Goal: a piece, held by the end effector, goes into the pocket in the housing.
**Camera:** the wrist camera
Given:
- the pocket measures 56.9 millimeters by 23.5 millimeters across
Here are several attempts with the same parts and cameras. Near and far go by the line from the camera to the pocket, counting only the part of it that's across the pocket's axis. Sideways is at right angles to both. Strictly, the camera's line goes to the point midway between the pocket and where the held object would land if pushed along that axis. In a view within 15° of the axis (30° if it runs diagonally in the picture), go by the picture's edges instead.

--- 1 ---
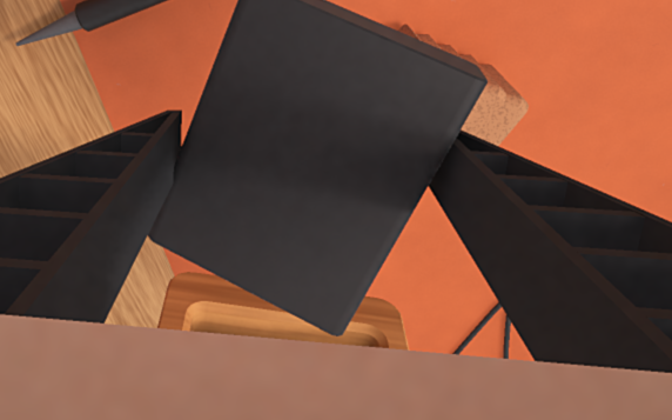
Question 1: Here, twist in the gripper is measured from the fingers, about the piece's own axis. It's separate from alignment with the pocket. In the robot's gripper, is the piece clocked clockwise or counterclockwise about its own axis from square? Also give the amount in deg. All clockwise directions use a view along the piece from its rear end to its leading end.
Clockwise, 10.9°

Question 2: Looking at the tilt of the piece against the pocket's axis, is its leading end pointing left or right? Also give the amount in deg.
Left, 14.0°
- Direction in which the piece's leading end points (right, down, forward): [-0.35, 0.86, 0.36]

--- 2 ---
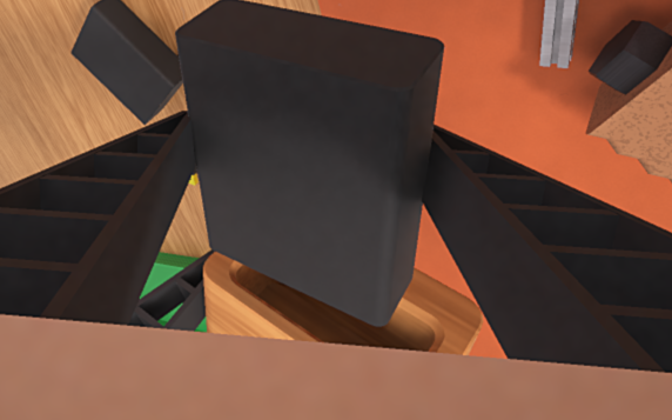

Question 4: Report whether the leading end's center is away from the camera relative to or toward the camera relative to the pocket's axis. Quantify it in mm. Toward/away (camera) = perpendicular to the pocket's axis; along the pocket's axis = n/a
Away, 2 mm

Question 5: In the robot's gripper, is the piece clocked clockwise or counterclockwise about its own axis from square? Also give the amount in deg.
Clockwise, 29.0°

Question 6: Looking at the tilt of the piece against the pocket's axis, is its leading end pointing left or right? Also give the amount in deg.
Right, 5.3°
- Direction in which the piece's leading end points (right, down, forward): [0.10, 0.80, 0.59]

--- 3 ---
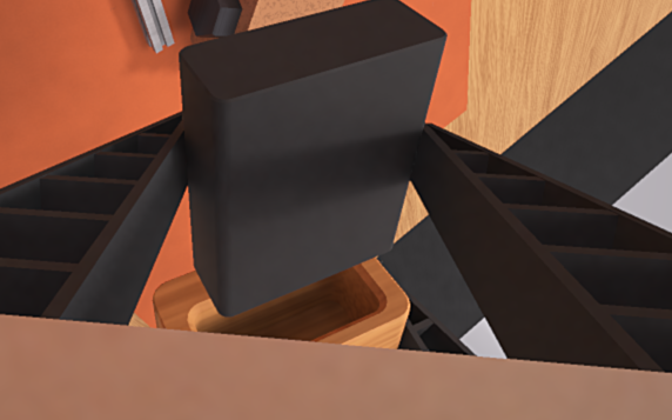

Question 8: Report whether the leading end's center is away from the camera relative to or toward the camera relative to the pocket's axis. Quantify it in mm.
0 mm

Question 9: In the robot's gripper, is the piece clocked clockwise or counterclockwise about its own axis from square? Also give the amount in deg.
Counterclockwise, 30.9°

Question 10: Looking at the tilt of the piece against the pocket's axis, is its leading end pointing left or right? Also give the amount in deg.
Left, 0.2°
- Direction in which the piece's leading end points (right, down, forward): [0.02, 0.77, 0.64]

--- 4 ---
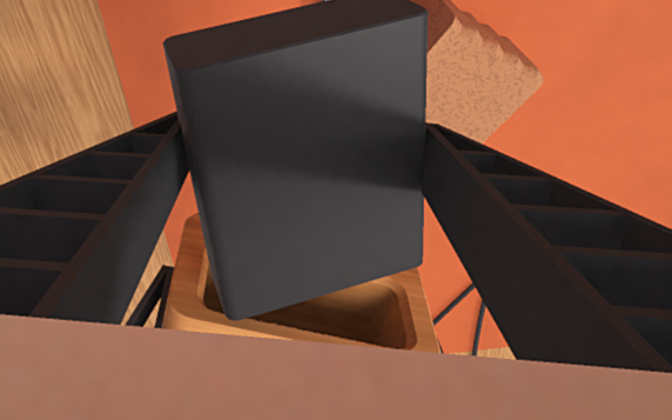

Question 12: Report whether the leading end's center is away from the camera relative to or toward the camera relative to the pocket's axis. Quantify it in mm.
0 mm

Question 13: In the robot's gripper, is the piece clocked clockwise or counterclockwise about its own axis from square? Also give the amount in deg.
Counterclockwise, 20.1°

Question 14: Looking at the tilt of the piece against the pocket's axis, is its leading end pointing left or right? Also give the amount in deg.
Right, 18.8°
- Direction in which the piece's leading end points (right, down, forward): [0.15, 0.86, 0.49]

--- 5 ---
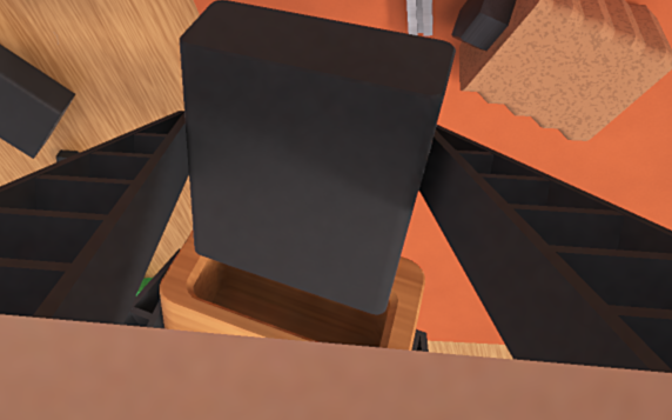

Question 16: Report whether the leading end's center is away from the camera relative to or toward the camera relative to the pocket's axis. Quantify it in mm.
Away, 1 mm

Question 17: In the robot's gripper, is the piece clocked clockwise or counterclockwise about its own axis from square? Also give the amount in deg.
Clockwise, 17.4°

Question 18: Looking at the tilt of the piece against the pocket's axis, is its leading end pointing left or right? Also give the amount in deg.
0.0°
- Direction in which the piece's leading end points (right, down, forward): [0.02, 0.77, 0.64]

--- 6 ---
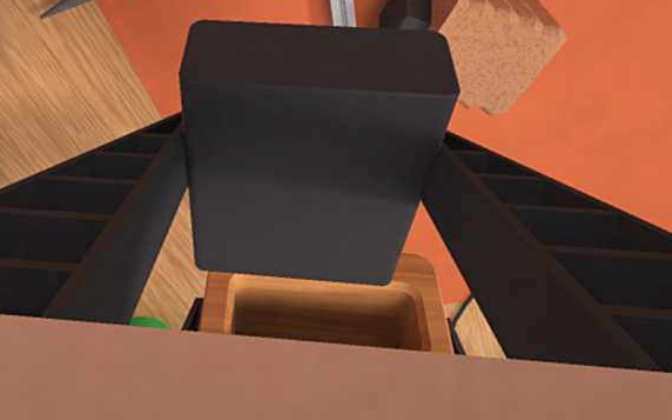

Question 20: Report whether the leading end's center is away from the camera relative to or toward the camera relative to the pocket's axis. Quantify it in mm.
Away, 3 mm

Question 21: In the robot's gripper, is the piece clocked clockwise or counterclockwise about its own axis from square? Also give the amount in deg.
Clockwise, 0.1°

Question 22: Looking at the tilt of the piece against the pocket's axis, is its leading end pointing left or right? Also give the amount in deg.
Left, 1.6°
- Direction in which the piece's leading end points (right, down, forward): [0.02, 0.70, 0.72]

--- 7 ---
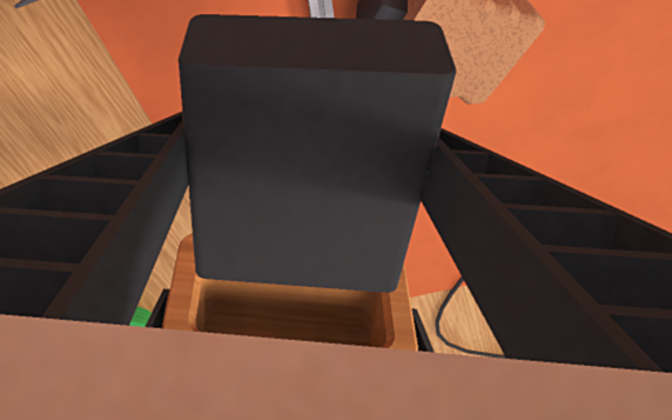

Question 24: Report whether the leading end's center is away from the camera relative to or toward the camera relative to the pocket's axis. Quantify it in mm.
Away, 1 mm

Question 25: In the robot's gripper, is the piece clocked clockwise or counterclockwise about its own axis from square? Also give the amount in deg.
0.0°

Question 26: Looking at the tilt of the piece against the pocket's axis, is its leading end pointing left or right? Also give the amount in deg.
Right, 0.2°
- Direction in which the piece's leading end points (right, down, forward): [0.03, 0.77, 0.64]

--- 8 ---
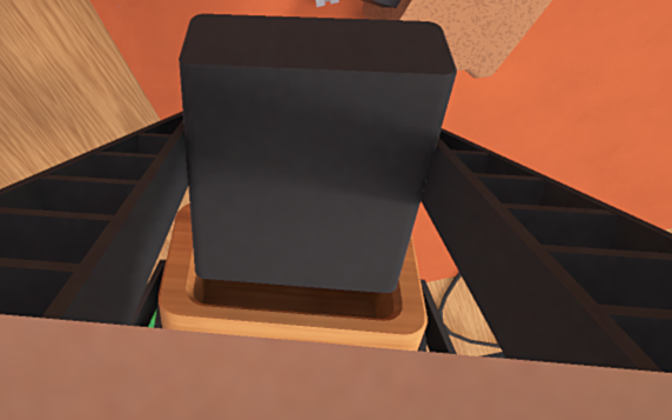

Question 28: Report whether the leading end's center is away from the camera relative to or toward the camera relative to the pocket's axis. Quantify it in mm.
0 mm

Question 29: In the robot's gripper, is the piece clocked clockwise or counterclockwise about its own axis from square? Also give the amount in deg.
0.0°

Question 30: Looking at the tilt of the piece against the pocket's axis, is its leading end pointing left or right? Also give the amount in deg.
0.0°
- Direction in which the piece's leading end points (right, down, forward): [0.02, 0.77, 0.64]
